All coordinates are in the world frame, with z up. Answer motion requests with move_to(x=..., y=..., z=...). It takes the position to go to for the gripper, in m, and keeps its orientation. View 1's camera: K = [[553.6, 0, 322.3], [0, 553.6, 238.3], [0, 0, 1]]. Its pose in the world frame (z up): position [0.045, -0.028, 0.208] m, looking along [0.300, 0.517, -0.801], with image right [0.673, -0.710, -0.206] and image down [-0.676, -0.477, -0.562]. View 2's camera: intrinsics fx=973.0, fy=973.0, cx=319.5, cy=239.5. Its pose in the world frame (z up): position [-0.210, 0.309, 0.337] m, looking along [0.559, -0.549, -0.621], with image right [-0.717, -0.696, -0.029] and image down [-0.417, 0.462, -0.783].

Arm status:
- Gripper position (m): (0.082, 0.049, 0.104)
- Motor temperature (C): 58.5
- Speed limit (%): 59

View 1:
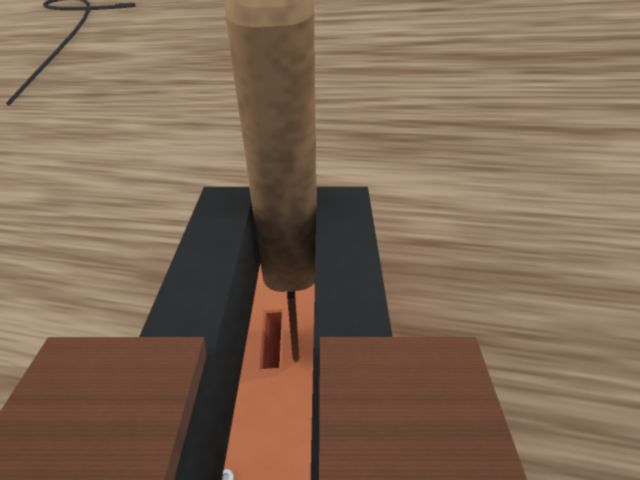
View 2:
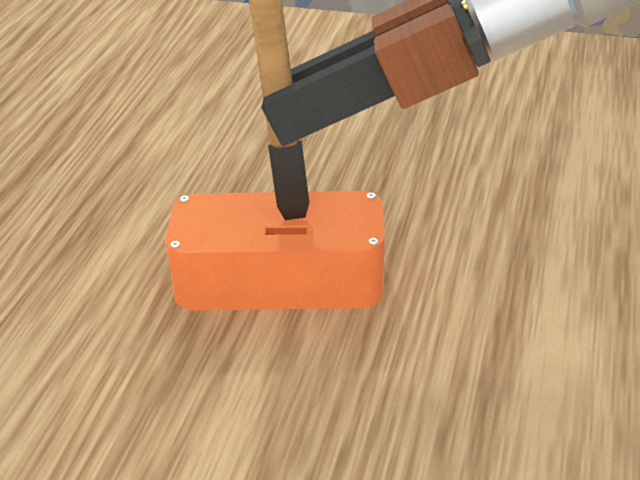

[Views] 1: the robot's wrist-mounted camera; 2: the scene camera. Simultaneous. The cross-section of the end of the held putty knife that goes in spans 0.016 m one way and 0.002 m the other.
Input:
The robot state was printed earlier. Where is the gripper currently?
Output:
(0.082, 0.049, 0.104)
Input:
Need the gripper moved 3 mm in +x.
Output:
move_to(x=0.085, y=0.049, z=0.104)
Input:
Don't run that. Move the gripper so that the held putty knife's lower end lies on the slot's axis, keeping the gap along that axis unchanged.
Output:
move_to(x=0.079, y=0.058, z=0.104)
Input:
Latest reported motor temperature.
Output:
58.5 C
